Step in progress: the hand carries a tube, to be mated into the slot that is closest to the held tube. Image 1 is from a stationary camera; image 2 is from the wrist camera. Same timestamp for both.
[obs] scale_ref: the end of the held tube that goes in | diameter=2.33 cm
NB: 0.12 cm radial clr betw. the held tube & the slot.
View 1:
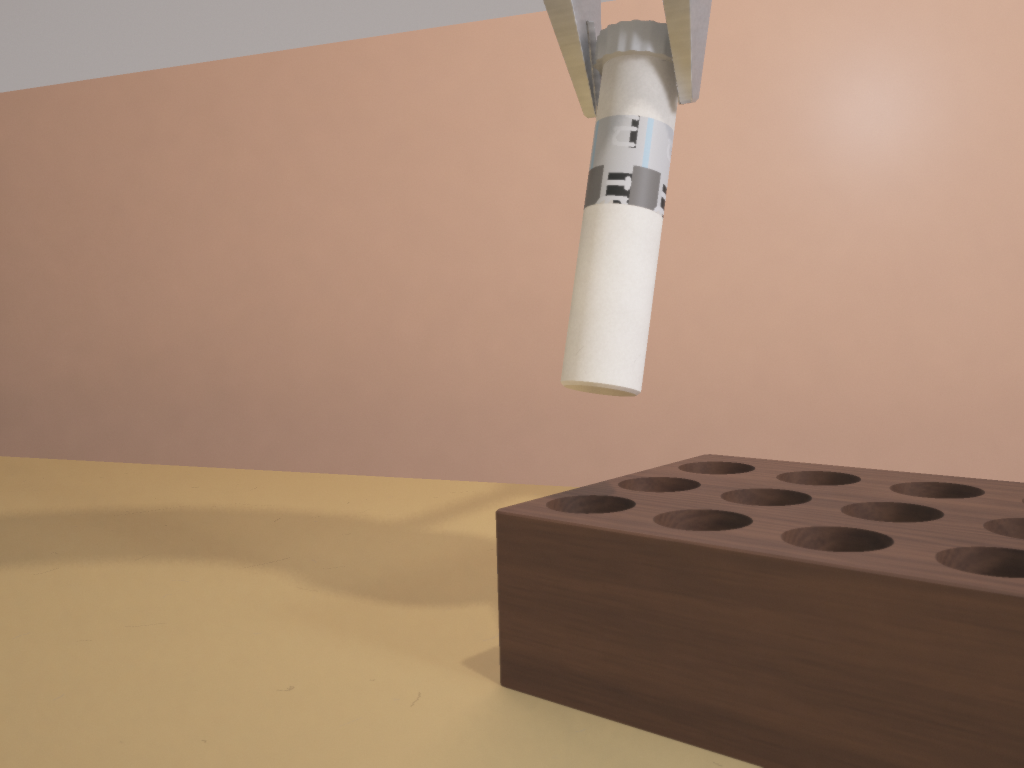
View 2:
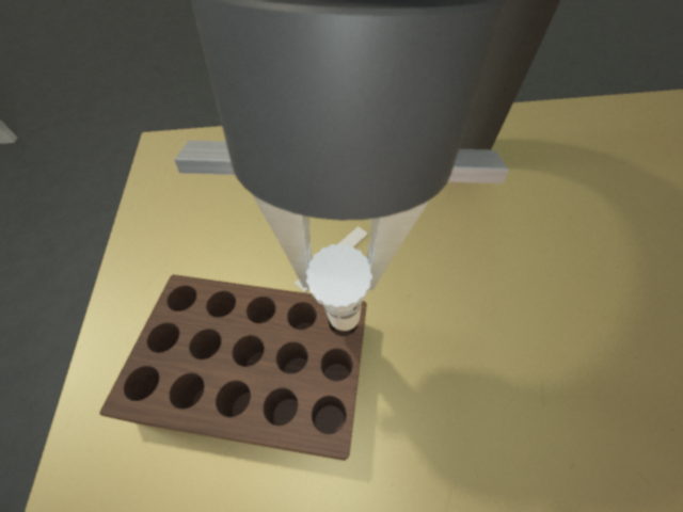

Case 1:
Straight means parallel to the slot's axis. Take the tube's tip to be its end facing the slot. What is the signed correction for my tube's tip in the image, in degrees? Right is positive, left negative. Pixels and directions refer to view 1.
9°
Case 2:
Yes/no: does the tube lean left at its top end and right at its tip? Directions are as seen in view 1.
no
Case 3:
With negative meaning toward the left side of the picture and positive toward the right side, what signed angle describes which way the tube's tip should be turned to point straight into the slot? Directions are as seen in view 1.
+9°
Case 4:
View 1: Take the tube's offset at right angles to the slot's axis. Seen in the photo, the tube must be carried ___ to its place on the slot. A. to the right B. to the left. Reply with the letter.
B
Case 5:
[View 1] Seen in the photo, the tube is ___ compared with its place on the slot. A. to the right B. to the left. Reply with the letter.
A
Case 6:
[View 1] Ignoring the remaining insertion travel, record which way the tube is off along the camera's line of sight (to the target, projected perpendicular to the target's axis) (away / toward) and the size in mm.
Away, 7 mm
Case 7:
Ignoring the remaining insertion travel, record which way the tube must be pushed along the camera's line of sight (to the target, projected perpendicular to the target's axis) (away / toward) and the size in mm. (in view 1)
Toward, 7 mm
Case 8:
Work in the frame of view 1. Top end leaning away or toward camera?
away
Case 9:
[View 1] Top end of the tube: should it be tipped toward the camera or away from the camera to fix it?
toward
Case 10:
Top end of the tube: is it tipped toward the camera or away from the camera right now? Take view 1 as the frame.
away
